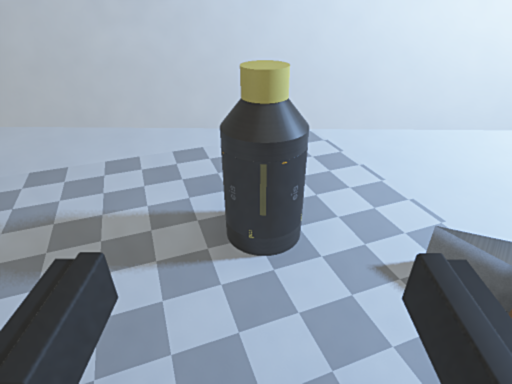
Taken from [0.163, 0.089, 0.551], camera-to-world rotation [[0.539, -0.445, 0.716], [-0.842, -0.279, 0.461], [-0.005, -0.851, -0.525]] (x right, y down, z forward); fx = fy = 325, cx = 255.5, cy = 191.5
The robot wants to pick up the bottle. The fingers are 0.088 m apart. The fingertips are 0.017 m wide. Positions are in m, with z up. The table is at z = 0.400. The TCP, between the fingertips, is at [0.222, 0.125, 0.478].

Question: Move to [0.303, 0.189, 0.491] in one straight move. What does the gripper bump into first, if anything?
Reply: Nothing
